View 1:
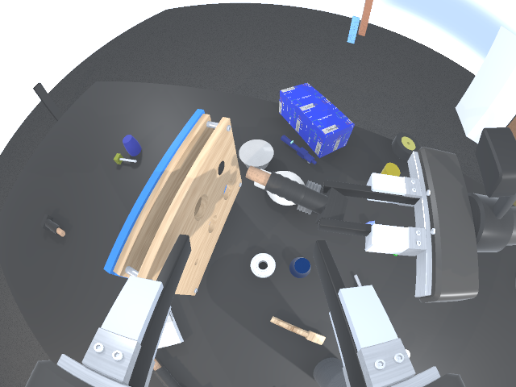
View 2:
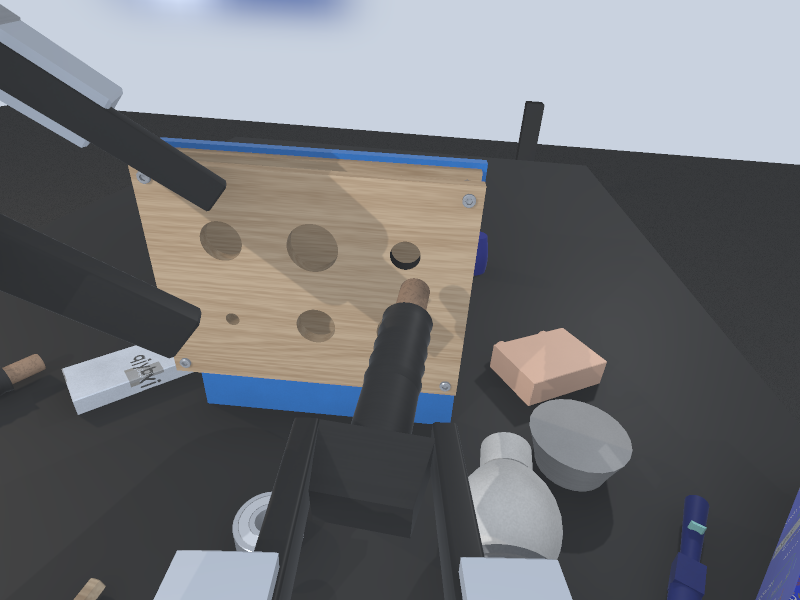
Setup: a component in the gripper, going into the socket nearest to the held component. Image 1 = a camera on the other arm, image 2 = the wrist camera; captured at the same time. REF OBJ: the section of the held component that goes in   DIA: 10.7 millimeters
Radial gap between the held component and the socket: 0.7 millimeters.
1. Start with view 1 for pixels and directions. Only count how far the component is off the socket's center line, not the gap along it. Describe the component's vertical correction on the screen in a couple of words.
Move it down
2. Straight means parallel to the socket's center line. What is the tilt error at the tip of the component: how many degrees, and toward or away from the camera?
5° toward the camera
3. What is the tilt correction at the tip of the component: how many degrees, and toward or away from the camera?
5° away from the camera
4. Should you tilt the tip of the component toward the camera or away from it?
away
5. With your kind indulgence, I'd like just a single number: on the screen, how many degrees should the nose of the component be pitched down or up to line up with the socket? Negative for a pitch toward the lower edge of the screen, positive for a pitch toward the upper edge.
-8°
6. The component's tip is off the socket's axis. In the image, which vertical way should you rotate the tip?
Down
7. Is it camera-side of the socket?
No.
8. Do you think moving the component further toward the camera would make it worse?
No
